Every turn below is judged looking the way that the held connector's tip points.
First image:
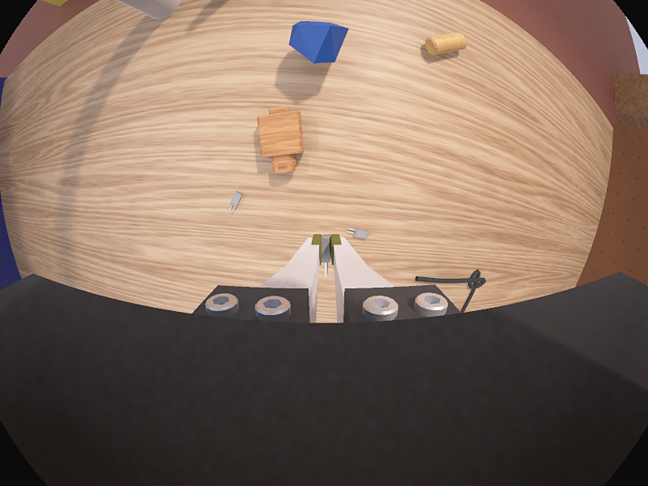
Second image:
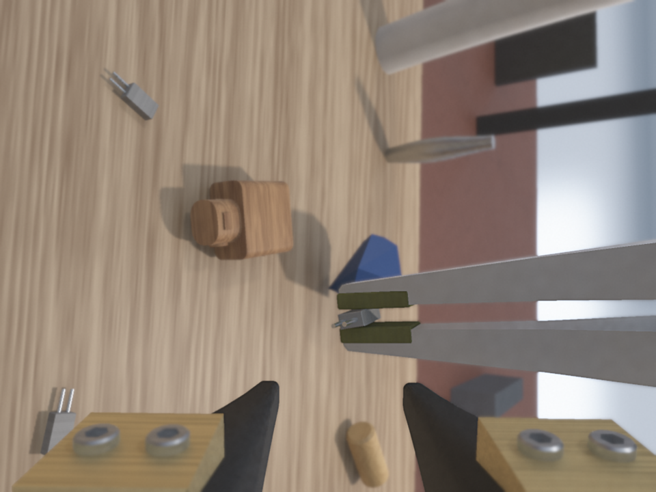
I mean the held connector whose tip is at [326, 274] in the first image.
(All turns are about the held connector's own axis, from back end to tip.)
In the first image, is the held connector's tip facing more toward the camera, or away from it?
away

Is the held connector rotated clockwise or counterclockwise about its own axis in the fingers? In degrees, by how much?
clockwise, 7.5 degrees

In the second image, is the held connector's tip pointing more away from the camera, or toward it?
toward
